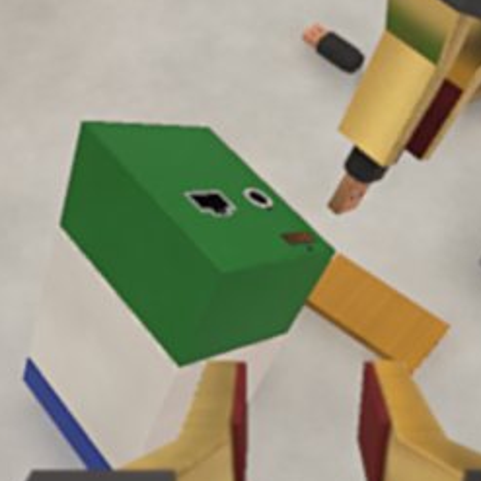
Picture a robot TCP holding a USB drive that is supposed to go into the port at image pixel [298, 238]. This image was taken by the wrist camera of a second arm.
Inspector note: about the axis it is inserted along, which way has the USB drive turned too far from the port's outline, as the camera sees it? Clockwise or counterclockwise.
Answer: counterclockwise
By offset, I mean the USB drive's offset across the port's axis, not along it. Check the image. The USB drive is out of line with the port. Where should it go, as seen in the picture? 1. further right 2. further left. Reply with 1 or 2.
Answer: 2
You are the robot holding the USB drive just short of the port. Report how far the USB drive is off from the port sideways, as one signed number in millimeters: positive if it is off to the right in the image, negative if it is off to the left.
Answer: +6.7 mm
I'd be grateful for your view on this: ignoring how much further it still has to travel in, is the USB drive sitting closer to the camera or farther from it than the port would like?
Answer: farther
